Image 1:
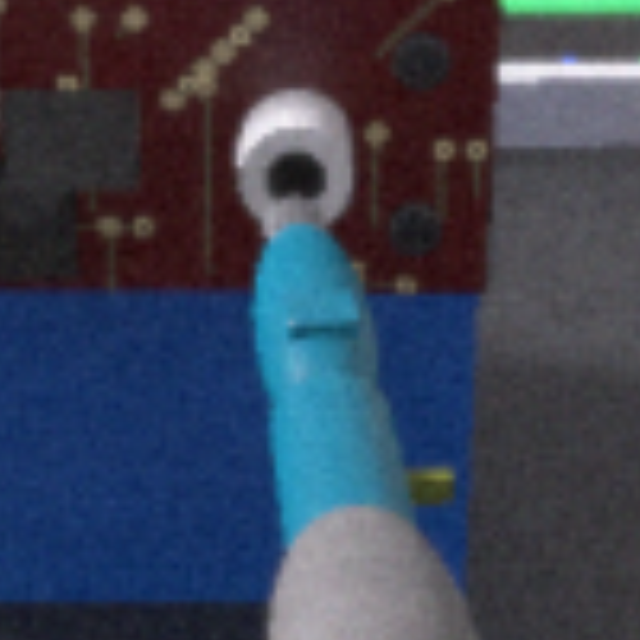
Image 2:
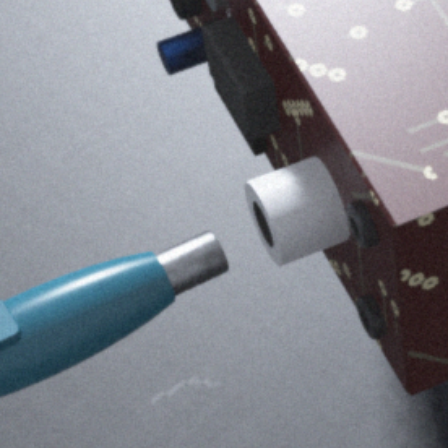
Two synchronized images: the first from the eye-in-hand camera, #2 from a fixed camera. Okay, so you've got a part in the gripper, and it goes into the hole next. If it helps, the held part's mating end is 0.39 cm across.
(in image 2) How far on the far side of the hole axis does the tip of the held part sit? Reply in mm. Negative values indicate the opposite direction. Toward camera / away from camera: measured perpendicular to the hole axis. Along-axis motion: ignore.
+1.0
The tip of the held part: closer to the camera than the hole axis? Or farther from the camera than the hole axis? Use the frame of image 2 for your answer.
farther
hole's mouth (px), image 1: x=295, y=179
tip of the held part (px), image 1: x=294, y=221
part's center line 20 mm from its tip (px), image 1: x=320, y=365
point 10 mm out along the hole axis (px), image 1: x=295, y=243
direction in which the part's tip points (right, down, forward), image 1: [-0.08, -0.56, 0.82]
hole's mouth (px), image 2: x=263, y=224
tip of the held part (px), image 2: x=218, y=250
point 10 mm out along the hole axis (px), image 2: x=151, y=267
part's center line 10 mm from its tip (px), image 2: x=109, y=301
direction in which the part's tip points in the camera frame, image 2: [0.83, -0.42, 0.38]
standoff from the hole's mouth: 4.2 mm
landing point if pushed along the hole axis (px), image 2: x=264, y=232
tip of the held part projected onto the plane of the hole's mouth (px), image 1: x=294, y=195
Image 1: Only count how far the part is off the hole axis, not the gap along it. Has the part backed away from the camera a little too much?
Yes
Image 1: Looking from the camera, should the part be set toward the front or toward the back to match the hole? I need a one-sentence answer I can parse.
It should be set toward the front.
